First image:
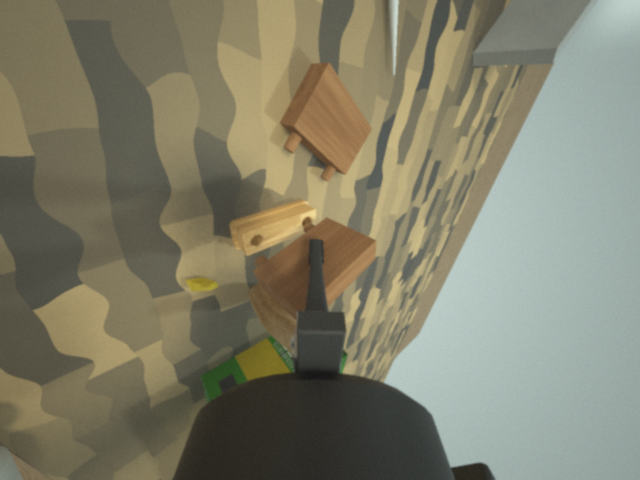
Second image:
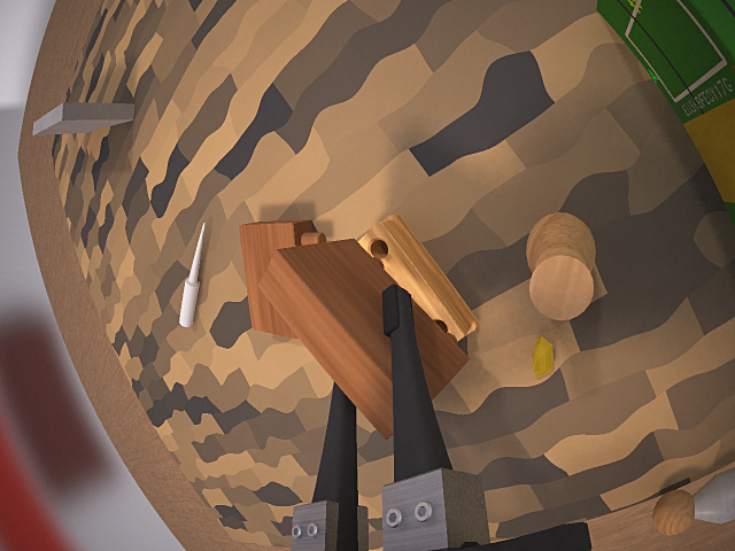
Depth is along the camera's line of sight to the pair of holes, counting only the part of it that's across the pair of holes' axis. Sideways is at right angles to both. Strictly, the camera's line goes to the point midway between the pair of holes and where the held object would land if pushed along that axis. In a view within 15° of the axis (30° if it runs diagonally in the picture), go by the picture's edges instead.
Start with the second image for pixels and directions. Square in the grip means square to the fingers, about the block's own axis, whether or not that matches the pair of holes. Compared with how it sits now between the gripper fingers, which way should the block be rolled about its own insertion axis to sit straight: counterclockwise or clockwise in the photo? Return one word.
clockwise

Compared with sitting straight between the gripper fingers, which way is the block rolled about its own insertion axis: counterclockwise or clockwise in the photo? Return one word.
counterclockwise

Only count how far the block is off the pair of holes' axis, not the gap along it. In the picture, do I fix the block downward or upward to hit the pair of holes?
Fix it upward in the picture.

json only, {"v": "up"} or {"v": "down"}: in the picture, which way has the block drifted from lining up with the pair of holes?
{"v": "down"}

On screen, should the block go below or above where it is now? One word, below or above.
above

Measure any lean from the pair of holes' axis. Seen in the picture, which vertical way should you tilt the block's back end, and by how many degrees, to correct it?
Down, 3°

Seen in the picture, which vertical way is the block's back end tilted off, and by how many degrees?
Up, 3°

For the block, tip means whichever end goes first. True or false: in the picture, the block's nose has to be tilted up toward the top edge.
True

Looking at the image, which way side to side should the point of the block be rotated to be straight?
Left

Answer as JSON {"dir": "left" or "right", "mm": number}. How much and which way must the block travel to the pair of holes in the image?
{"dir": "left", "mm": 5.9}

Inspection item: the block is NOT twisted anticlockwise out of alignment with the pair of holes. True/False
False

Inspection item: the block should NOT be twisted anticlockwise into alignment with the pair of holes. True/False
True
